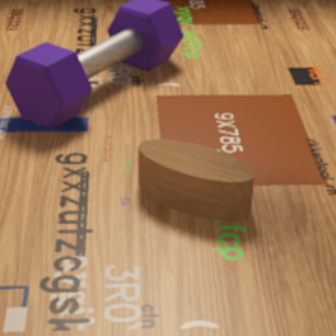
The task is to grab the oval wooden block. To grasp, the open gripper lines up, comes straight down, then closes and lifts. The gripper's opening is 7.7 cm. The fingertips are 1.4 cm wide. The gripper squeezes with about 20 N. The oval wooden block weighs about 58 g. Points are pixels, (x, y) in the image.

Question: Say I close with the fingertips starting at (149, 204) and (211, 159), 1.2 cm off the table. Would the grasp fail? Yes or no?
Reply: No
